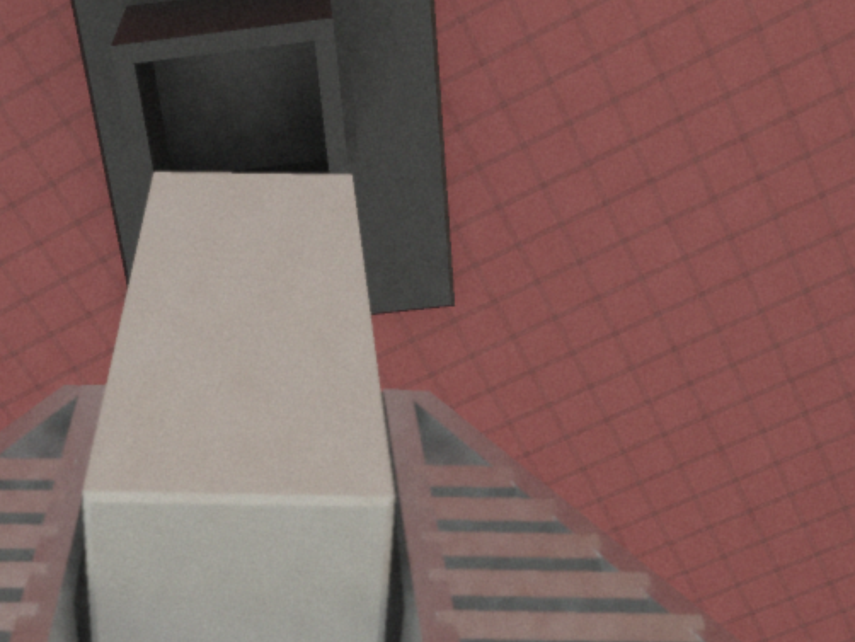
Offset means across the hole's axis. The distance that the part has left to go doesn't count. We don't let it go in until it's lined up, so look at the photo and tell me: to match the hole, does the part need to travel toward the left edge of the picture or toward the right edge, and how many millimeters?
Toward the left edge, 2.9 mm
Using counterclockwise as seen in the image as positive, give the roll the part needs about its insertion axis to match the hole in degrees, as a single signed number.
8
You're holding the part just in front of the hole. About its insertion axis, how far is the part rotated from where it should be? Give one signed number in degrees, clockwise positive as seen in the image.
+8°
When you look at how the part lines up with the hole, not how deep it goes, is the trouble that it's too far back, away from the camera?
Yes
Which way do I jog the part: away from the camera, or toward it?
toward
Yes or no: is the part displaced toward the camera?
No
